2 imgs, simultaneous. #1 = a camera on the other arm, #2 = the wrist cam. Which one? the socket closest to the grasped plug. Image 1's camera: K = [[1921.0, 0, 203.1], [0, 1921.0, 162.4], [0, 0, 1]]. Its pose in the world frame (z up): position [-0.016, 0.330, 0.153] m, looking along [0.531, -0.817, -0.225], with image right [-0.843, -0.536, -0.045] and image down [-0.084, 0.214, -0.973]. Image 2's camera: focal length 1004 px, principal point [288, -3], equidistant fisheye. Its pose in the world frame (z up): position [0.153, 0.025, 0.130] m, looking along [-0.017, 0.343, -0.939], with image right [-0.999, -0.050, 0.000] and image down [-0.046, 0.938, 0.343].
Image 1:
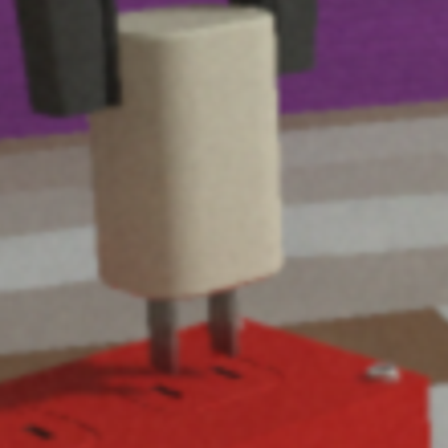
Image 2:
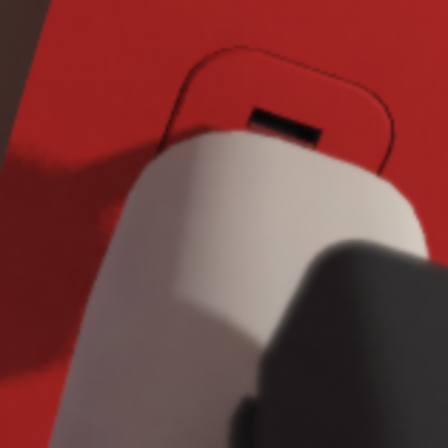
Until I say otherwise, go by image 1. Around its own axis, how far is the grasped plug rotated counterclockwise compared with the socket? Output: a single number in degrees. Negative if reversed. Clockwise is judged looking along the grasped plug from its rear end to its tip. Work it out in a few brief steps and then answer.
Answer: Across its tip, its midline runs from [161, 374] to [228, 354]
Matched to the socket, that would run from [161, 374] to [227, 353]
So it's rolled about 1° clockwise
So: -1
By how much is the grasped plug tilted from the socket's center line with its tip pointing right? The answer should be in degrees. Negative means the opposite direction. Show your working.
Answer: Tip at [195, 363]
50 mm back along its center line: [180, 70]
If it were straight, that would be at [180, 70]
The difference has a component of 0.0 px left
At about 6.19 px/mm, that's 0.0 / 6.19 = 0.0 mm
Its rear end leans asin(0.0 / 50) = 0° that way
So: 0
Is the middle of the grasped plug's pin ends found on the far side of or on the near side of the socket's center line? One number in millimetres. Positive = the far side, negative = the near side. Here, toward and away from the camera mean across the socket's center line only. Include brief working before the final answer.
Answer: Image 1: tip at [195, 363], socket at [197, 382]
Image 2: tip at [254, 192], socket at [261, 181]
Let g be the gap along the axis, d the offset away from image 1's camera, and s the offset to the right in image 1
s ≈ -0.2 mm
In image 1 it looks 3.0 mm out along the axis: 0.94 g + 0.33 d = 3.0
In image 2 it looks 1.1 mm out along the axis: 0.51 g - 0.72 d - 0.48 s = 1.1
Solving: g = 2.9 mm, d = 0.7 mm
So: 0.7
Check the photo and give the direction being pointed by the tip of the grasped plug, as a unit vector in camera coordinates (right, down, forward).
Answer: [0.05, 0.97, 0.23]
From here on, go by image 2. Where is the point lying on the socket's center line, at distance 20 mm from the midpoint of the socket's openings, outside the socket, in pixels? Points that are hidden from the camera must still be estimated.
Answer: [255, 306]
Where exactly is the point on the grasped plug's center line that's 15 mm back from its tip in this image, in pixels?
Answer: [249, 286]
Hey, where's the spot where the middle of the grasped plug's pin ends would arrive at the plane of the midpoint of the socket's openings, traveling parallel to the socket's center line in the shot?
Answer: [255, 177]
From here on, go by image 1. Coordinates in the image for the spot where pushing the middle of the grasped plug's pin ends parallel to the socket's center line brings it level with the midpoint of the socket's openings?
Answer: [195, 380]
